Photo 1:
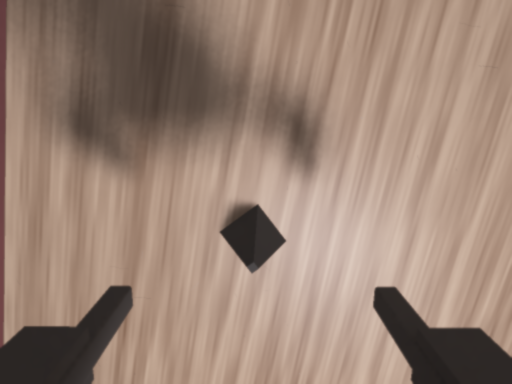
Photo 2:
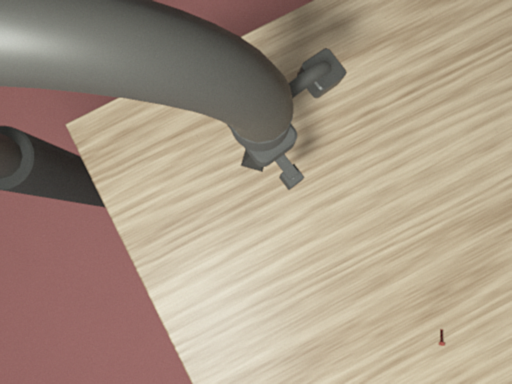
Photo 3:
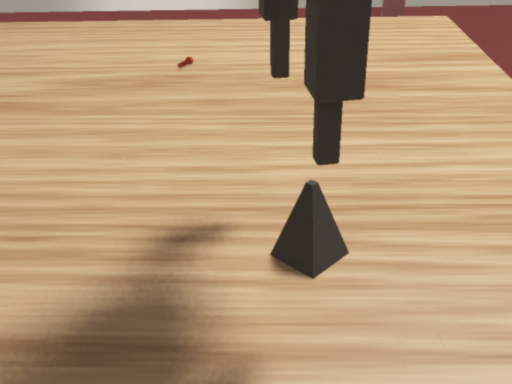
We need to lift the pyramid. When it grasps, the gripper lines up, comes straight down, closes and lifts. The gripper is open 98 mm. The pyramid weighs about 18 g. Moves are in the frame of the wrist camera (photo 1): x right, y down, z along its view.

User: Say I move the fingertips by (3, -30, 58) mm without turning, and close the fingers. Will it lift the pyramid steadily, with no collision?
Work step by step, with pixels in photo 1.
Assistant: Open fingertips: (175, 213) and (342, 214)
Their height above the table: 26 mm
Way in: clear.
Between the pads: nothing. They close 7 mm to the side of it.
Answer: No

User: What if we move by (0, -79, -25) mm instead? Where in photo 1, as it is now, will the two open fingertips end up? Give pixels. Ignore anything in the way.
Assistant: (104, 80) and (399, 82)

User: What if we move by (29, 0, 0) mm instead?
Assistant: (204, 295) and (443, 296)
